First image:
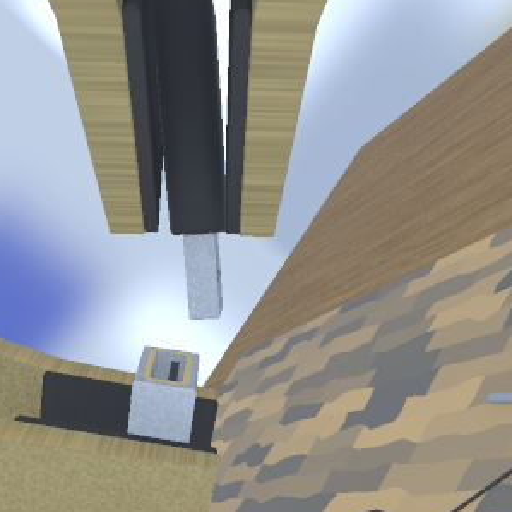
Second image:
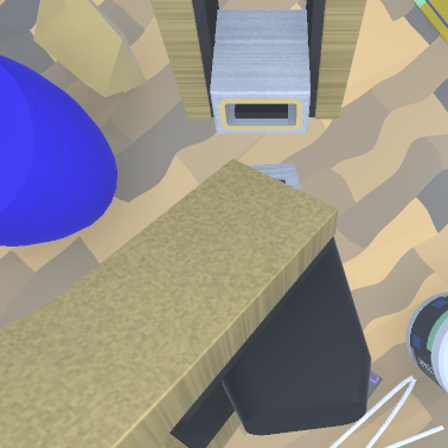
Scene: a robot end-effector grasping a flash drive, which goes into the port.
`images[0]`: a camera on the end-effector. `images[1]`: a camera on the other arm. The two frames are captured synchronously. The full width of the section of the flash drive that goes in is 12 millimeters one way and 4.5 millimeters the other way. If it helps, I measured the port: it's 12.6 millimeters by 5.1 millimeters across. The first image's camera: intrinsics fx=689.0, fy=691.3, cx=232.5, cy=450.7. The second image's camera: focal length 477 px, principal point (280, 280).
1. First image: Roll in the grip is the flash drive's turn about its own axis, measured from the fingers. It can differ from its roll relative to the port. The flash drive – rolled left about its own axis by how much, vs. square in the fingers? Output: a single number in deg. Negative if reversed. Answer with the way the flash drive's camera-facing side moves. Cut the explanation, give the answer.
3
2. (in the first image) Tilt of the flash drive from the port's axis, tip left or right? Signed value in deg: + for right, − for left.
12
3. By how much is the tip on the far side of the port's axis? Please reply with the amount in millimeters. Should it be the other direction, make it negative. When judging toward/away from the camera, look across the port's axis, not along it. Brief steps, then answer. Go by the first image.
The first image: tip at (207, 313), port at (168, 366)
The second image: tip at (260, 174), port at (261, 114)
Let g be the gap along the axis, d the offset away from the first image's camera, and s the offset to the right in the first image
s ≈ 4.8 mm
In the first image it looks 8.8 mm out along the axis: 0.94 g + 0.35 d - 0.01 s = 8.8
In the second image it looks 0.1 mm across the axis (right is positive): 1.0 d + 0.05 s = 0.1
Solving: g = 9.5 mm, d = -0.1 mm
Final answer: -0.1
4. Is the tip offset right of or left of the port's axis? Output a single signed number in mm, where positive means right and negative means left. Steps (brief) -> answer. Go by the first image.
Tip at (207, 313), port at (168, 366)
Gap along the axis ≈ 9.5 mm
Pushed straight in, it lands at (198, 370)
Its miss has a component of 30.2 px right
Scale that way ≈ 6.25 px/mm
Offset = 30.2 / 6.25 = 4.8 mm
Final answer: 4.8
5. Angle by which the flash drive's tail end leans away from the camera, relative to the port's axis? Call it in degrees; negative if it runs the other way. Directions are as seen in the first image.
8
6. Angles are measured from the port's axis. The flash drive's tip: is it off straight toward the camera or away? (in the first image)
Toward, by 8°.
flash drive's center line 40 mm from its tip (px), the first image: (185, 14)
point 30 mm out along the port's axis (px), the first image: (193, 166)
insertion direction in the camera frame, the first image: [-0.16, 0.88, 0.45]
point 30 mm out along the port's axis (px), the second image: (258, 259)
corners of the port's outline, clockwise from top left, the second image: (224, 103), (297, 103), (296, 125), (227, 125)
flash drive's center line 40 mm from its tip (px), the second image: (297, 370)
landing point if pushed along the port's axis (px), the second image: (261, 135)
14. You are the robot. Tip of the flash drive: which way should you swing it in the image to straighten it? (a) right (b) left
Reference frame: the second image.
a
